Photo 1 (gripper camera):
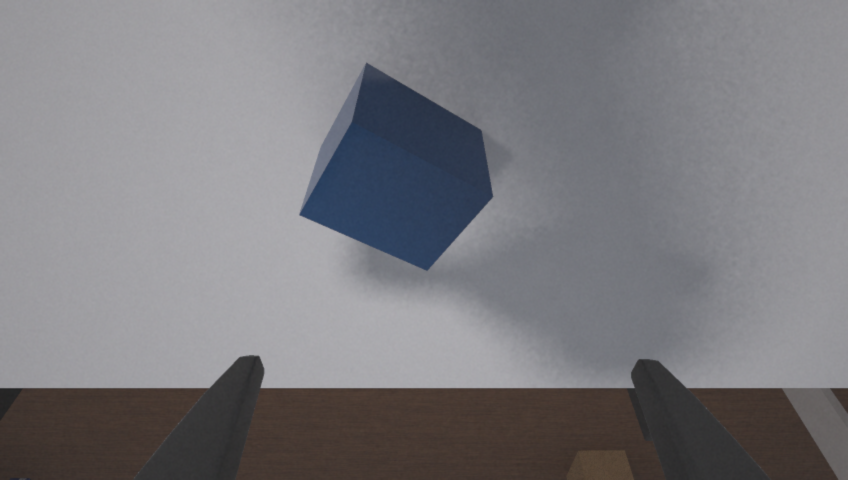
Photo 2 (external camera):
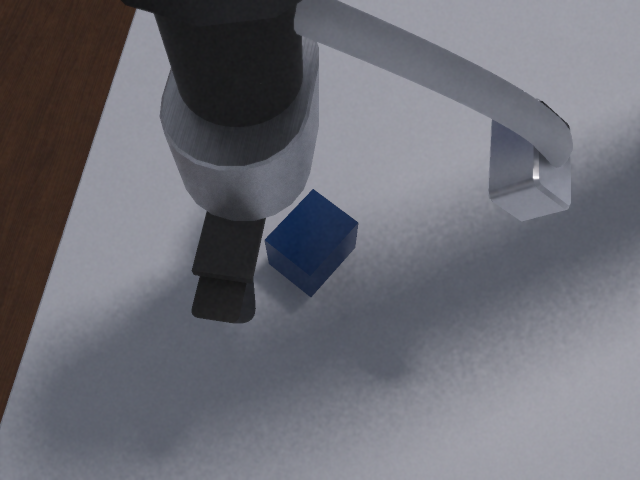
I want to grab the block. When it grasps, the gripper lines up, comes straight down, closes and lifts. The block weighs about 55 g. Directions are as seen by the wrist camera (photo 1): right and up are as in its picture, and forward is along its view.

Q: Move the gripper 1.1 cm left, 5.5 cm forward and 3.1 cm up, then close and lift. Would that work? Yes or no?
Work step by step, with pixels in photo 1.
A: Open fingertips: (283, 242) and (540, 245)
Their height above the table: 1.5 cm
Way in: clear.
Between the pads: nothing. They close 0.5 cm to the side of it.
Answer: No
